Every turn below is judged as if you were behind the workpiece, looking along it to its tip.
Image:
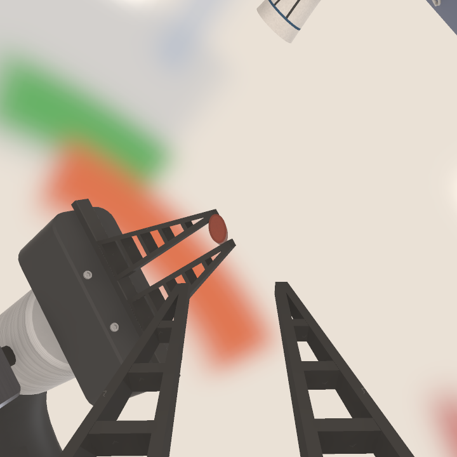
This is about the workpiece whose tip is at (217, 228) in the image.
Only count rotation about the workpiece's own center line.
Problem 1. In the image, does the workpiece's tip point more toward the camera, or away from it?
toward

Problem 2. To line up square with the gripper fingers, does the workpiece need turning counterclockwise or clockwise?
clockwise
